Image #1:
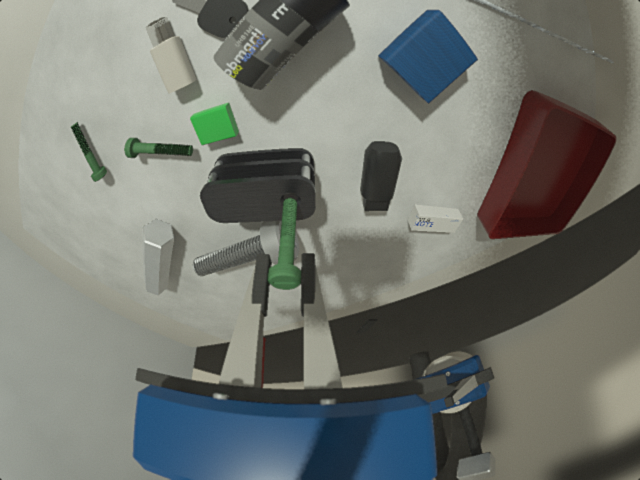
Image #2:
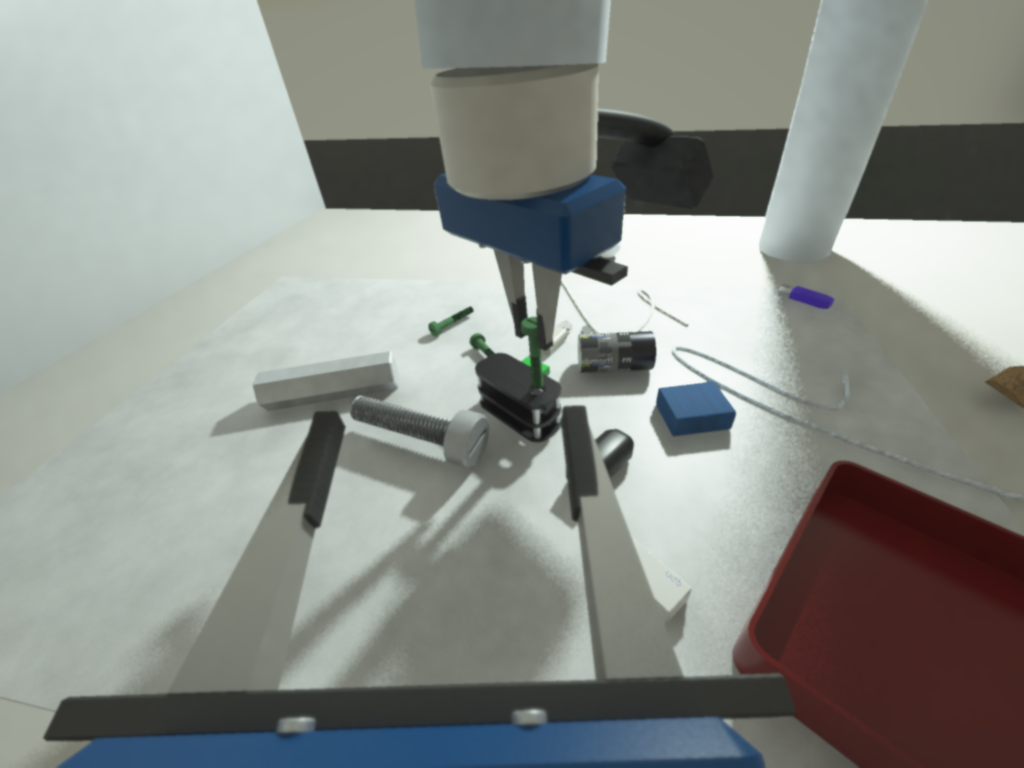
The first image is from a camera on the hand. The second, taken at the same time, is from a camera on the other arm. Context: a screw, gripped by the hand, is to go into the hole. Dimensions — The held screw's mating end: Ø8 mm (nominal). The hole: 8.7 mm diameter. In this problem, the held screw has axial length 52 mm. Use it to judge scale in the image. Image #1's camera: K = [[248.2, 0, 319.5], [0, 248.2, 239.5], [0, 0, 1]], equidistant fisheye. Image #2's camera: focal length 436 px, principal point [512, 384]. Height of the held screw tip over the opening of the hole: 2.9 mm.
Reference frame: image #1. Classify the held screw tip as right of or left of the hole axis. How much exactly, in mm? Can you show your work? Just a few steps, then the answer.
Tip at [290, 203], hole at [290, 200]
Gap along the axis ≈ 2.9 mm
Pushed straight in, it lands at [290, 200]
Its miss has a component of 0.1 px left
Scale that way ≈ 1.69 px/mm
Offset = 0.1 / 1.69 = 0.1 mm
Answer: 0.1 mm left
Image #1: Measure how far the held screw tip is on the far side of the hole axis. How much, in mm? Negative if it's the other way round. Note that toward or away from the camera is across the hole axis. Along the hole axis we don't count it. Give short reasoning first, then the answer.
Image #1: tip at [290, 203], hole at [290, 200]
Image #2: tip at [537, 385], hole at [537, 389]
Let g be the gap along the axis, d the offset away from image #1's camera, and s the offset to the right in image #1
s ≈ -0.1 mm
In image #1 it looks 1.4 mm out along the axis: 0.65 g + 0.76 d = 1.4
In image #2 it looks 2.5 mm out along the axis: 0.76 g - 0.39 d - 0.52 s = 2.5
Solving: g = 2.9 mm, d = -0.6 mm
Answer: -0.6
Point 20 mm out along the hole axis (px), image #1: [288, 225]
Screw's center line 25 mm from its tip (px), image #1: [287, 236]
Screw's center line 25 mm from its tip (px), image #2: [535, 357]
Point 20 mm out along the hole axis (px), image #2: [536, 366]
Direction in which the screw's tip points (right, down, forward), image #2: [0.10, 0.76, 0.64]
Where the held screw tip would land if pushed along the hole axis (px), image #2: [537, 388]
